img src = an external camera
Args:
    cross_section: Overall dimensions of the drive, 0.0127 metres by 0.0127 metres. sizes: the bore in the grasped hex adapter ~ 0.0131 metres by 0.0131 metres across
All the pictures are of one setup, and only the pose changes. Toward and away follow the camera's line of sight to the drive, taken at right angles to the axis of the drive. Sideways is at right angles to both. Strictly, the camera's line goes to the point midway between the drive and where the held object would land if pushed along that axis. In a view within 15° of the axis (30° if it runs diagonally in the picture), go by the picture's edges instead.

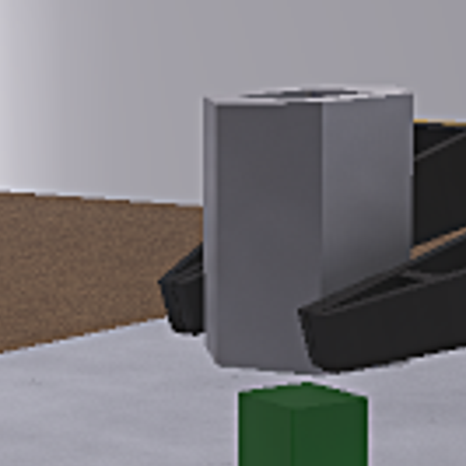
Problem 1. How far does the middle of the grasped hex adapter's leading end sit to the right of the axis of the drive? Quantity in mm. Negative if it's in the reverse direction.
0.0
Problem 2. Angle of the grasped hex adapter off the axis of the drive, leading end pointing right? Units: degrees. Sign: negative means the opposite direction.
0
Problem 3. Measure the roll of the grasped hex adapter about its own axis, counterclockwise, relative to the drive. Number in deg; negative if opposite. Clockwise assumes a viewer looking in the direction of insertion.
0
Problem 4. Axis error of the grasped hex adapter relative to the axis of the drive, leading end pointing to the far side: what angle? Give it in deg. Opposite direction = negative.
0
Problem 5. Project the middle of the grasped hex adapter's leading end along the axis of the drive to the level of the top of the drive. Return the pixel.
(302,394)

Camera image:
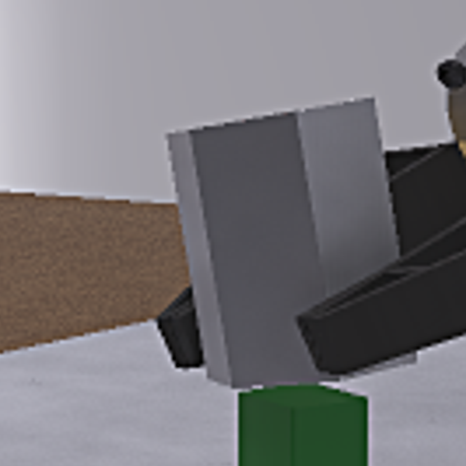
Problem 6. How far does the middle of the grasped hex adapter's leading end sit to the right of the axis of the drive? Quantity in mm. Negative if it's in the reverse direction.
0.8
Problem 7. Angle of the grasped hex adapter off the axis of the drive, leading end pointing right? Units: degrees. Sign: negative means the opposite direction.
9
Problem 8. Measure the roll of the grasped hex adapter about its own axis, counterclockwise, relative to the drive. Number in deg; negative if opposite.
7
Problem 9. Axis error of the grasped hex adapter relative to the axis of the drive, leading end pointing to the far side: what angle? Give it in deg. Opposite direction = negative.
-5
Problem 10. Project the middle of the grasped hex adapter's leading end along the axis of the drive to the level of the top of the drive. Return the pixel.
(308,393)

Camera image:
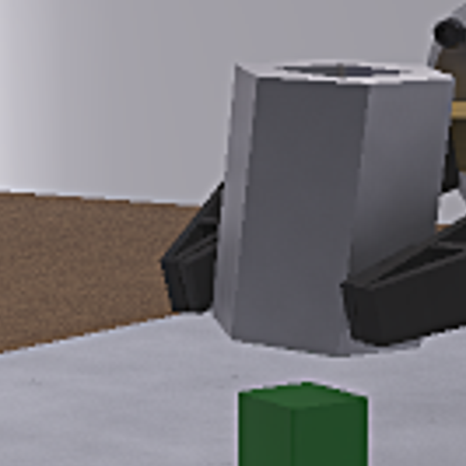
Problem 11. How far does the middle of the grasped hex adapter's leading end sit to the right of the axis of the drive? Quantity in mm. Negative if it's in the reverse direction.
1.2
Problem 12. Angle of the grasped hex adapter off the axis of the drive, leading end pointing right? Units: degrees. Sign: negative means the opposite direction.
-5
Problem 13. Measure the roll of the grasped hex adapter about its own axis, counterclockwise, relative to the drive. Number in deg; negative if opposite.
4
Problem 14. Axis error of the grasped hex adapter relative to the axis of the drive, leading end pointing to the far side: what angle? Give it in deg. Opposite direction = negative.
3
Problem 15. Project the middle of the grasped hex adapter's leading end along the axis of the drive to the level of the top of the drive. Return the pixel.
(311,393)

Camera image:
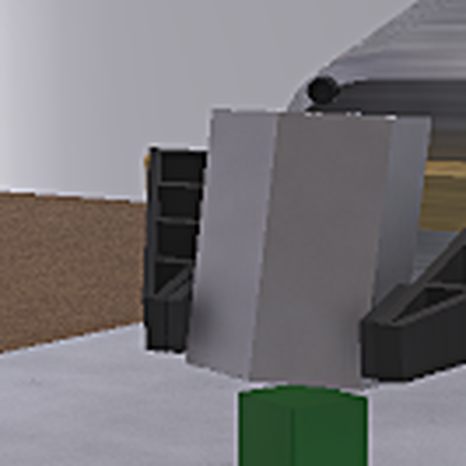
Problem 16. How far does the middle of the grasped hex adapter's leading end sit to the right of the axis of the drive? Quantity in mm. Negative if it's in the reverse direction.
-1.6
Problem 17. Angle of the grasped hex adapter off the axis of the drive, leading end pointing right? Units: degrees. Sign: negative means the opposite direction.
-5
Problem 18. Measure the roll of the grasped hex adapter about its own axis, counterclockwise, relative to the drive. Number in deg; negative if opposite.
29
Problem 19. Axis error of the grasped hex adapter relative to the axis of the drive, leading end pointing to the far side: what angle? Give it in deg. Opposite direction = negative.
-5
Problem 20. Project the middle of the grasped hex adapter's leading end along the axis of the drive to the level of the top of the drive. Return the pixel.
(290,393)

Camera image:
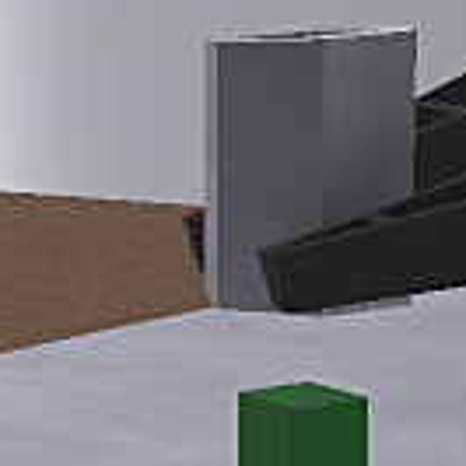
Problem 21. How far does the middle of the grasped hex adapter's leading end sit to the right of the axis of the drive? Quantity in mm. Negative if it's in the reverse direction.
0.1
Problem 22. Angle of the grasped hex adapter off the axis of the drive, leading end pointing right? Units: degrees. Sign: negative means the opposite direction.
0
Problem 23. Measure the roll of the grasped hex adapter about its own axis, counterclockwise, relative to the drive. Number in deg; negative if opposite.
0
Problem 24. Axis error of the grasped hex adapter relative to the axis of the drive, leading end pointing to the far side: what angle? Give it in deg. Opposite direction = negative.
0
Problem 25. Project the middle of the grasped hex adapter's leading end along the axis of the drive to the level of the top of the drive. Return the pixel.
(302,395)

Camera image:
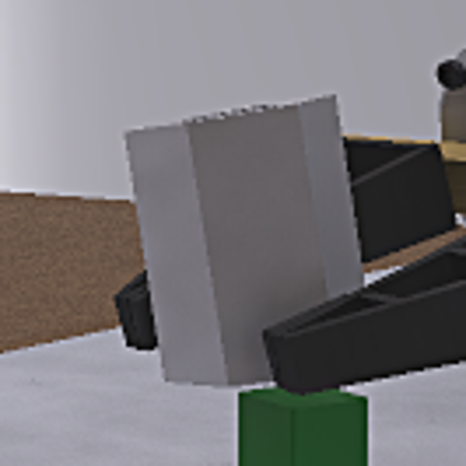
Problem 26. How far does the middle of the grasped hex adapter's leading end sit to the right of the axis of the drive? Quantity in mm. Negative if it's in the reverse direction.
-4.5
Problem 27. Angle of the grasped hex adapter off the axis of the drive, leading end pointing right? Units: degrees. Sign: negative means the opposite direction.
8
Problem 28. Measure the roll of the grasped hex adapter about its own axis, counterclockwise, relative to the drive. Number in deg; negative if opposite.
-29
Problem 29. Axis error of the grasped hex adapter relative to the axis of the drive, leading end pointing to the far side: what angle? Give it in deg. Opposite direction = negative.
-3
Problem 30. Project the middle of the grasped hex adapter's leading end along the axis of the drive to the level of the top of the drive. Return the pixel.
(268,395)

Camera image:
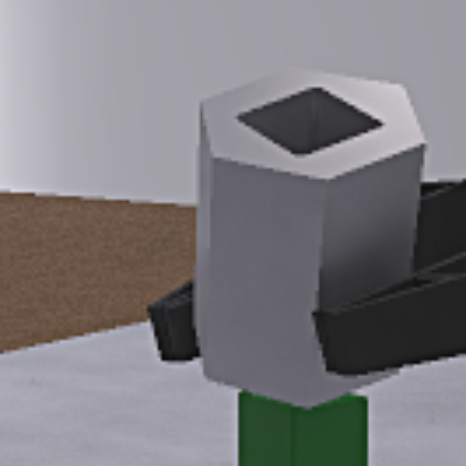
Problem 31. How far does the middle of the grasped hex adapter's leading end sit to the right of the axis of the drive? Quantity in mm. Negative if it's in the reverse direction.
-1.3
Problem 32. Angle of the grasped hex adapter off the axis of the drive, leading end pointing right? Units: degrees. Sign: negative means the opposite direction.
-3
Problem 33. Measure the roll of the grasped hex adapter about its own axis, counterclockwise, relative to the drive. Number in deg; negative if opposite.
0
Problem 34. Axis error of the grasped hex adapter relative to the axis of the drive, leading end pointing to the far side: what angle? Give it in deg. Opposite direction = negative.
26
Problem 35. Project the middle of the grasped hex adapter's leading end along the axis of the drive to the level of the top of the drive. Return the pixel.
(292,401)

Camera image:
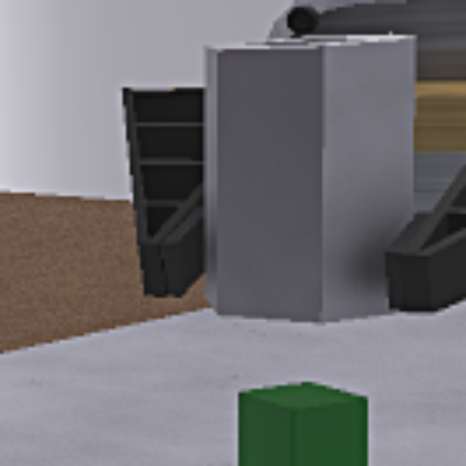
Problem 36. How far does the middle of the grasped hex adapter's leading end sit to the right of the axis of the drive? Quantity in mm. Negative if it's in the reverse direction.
0.1
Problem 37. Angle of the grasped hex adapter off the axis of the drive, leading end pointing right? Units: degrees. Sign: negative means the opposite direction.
0
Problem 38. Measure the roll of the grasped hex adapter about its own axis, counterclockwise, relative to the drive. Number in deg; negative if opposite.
0
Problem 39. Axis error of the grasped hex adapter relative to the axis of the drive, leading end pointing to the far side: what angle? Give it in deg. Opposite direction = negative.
0
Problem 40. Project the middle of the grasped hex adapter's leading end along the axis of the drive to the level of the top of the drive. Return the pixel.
(302,394)
